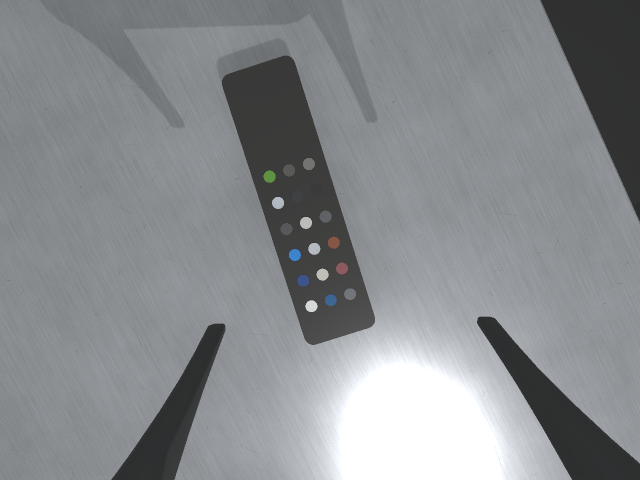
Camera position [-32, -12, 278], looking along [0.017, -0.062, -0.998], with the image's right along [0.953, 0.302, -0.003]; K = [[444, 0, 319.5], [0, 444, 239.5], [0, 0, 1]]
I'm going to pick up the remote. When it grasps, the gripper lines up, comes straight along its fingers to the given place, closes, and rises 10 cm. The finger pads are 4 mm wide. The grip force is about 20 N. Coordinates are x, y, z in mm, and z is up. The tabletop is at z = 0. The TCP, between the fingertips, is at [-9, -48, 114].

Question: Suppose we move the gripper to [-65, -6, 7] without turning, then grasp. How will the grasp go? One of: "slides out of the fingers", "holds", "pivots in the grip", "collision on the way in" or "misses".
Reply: holds
